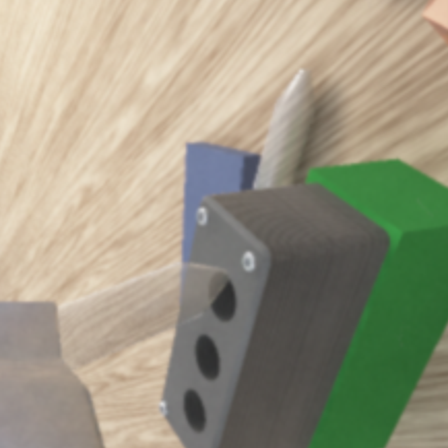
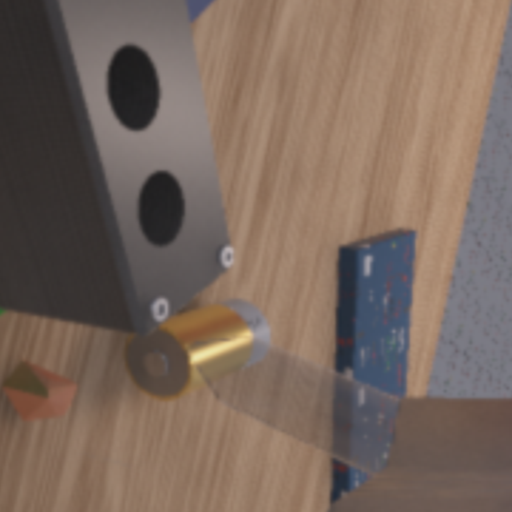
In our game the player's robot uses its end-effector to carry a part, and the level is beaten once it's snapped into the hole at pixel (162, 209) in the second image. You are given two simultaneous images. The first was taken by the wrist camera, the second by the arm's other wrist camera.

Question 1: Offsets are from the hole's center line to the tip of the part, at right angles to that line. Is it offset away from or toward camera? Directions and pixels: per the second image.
Toward
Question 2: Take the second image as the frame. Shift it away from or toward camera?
Away
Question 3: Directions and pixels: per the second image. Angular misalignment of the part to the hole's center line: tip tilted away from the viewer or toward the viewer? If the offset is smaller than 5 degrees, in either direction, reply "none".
away
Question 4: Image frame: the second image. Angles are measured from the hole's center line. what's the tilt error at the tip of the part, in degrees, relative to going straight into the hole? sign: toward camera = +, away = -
-14°
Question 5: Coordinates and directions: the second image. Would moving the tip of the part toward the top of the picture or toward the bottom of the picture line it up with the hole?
up
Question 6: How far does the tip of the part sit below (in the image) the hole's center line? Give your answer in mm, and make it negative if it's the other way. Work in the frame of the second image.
+26.8
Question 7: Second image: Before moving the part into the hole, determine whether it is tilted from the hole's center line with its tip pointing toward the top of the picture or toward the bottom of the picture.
up
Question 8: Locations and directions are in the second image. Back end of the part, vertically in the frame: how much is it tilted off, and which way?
9°, down
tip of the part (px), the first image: (223, 275)
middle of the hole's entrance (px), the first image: (221, 297)
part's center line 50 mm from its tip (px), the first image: (64, 338)
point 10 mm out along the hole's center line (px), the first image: (191, 302)
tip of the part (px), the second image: (195, 350)
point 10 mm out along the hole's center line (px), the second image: (205, 215)
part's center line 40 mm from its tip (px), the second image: (348, 420)
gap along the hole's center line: 13.9 mm
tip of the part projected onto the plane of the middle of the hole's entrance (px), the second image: (134, 338)
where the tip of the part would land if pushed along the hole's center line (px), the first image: (271, 268)
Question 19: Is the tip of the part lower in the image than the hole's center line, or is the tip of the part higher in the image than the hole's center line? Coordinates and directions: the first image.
higher
